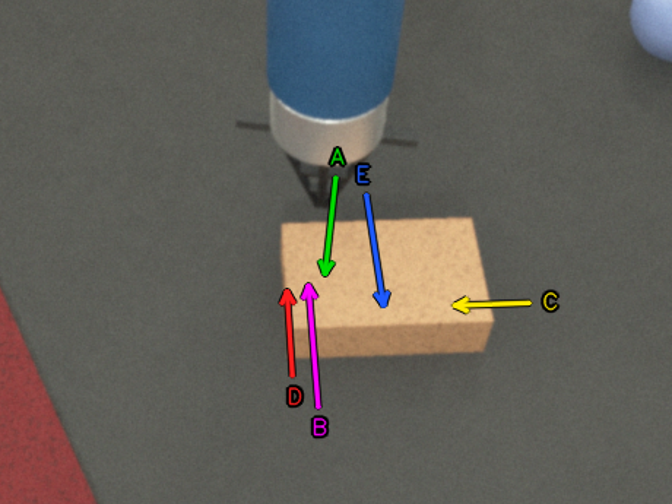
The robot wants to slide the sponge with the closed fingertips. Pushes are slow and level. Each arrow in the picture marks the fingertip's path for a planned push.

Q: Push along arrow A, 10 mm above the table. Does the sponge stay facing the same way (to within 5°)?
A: No
